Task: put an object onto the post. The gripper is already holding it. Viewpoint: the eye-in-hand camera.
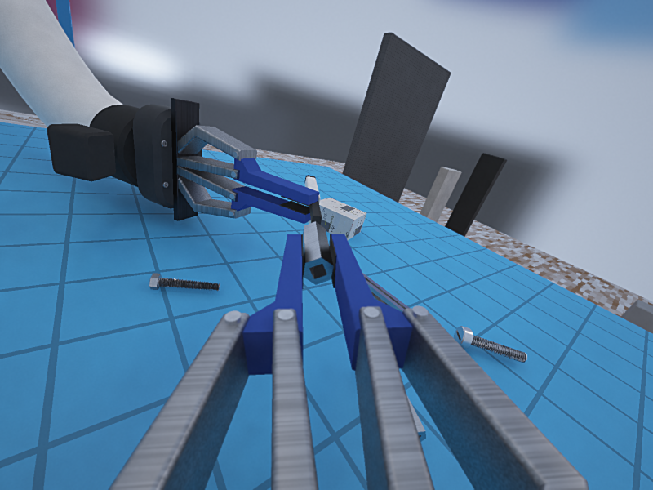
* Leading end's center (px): (313, 232)
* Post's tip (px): (316, 220)
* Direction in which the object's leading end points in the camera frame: [-0.07, -0.44, 0.90]
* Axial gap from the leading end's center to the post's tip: 16.5 mm
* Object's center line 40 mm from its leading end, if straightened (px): (317, 265)
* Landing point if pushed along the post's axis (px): (312, 222)
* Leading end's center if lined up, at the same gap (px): (318, 230)
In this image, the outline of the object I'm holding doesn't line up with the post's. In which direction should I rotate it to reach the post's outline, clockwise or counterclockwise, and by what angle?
Clockwise, 32°.
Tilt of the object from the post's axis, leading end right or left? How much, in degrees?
0°
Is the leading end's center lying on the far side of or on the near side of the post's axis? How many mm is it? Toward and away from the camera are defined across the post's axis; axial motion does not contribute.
Far side, 1.2 mm
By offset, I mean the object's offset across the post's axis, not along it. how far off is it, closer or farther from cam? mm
farther, 1.2 mm
